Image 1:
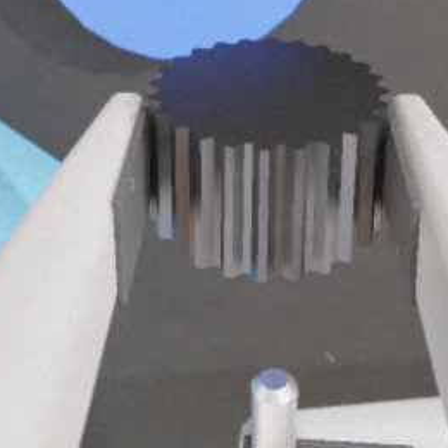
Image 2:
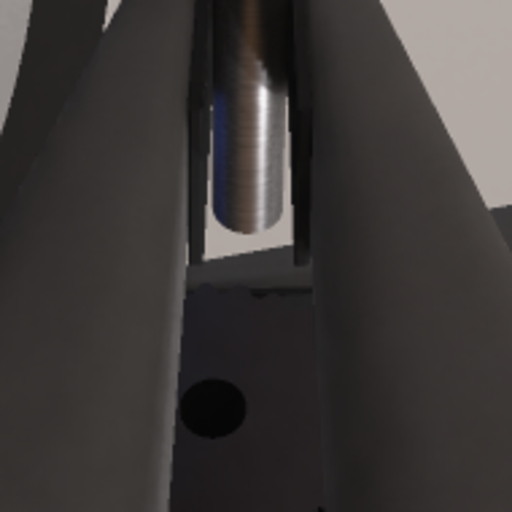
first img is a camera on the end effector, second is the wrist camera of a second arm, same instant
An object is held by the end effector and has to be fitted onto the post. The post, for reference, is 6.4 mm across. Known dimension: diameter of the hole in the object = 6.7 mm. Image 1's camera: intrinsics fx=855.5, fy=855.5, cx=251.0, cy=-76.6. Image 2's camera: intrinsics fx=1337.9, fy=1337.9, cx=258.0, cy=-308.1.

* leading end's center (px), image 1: (266, 203)
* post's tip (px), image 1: (274, 379)
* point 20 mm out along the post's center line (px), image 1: (275, 256)
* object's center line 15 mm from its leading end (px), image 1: (268, 102)
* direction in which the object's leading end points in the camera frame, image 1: [-0.01, 0.96, 0.28]
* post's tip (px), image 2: (247, 217)
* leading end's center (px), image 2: (213, 407)
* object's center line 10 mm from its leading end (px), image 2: (212, 477)
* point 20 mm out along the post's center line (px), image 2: (244, 374)
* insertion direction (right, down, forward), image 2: [0.02, -0.91, -0.41]
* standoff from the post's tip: 26 mm
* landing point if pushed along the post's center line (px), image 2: (213, 207)
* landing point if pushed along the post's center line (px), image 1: (265, 362)
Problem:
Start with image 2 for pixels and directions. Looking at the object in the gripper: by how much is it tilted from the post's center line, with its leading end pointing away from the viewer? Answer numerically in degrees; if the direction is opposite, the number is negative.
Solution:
1
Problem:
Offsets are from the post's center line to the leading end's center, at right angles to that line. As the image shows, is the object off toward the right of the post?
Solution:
No
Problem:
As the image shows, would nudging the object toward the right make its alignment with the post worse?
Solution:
No
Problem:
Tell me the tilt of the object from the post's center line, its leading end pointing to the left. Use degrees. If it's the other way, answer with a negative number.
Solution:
0
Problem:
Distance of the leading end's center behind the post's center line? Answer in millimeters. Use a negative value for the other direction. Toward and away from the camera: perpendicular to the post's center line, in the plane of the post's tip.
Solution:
1
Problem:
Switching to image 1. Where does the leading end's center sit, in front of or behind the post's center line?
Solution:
behind
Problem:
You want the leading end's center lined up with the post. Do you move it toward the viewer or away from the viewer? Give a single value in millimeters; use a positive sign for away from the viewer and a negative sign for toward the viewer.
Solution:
-3
